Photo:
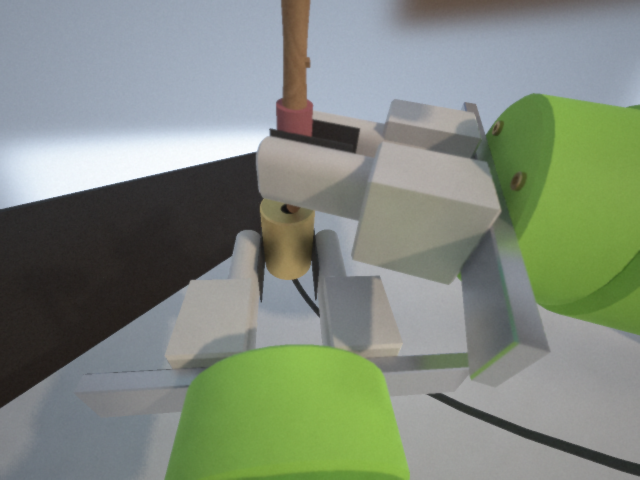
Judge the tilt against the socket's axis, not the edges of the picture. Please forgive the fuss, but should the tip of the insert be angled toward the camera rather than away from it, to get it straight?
Yes

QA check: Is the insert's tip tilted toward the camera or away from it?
The tip is tilted 2° away from the camera.

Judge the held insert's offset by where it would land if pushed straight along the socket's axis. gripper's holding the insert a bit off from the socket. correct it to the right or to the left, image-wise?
to the left

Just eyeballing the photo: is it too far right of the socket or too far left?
It's too far right.
